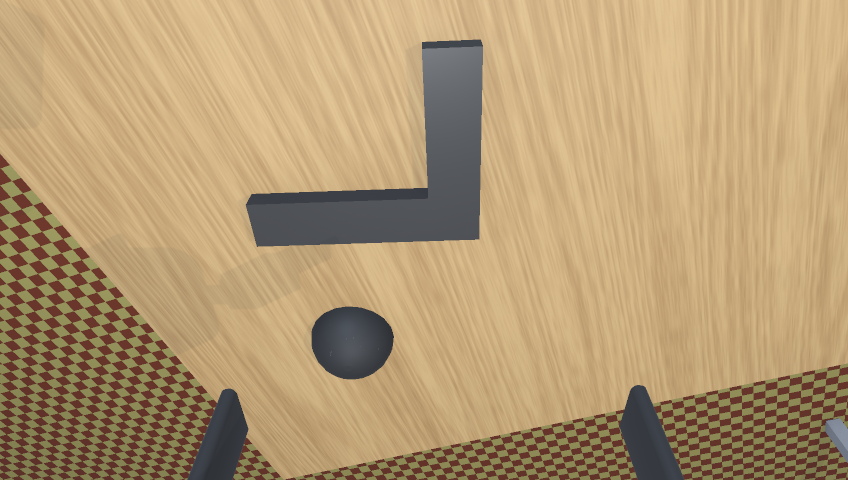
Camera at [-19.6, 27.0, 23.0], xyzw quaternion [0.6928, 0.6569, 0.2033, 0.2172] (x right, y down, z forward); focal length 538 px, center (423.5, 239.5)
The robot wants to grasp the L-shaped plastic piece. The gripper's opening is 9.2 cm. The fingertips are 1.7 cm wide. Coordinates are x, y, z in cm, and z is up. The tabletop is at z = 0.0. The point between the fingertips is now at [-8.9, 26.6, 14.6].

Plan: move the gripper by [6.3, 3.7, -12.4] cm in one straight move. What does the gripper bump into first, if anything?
Nothing
